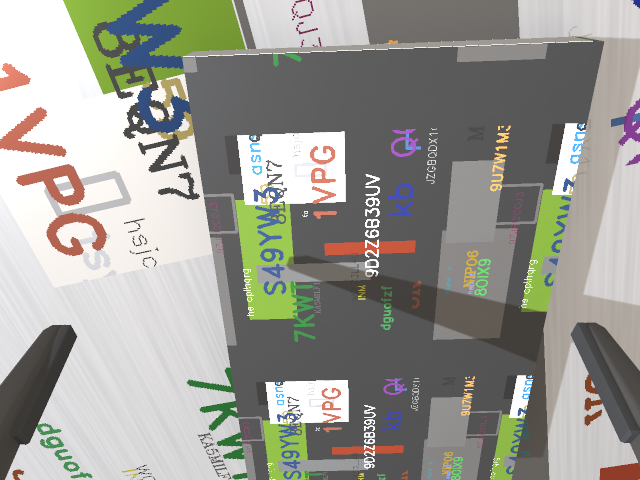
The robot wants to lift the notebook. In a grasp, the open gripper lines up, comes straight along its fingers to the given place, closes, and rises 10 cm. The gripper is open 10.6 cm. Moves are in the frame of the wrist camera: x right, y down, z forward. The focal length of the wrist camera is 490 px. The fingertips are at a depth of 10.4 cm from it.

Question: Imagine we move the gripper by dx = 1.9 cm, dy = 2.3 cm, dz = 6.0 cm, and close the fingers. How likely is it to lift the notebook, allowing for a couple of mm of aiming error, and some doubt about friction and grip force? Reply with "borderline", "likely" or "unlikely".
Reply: likely
